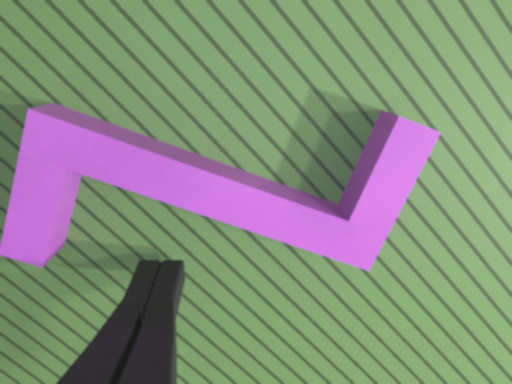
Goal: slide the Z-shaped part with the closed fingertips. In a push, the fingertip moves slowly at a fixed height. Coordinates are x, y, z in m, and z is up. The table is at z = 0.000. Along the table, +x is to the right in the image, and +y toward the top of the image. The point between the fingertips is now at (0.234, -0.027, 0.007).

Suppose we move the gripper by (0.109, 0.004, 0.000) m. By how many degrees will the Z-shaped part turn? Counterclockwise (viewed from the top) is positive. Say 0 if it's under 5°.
0

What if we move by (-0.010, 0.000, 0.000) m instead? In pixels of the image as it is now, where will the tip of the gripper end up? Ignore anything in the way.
(138, 270)
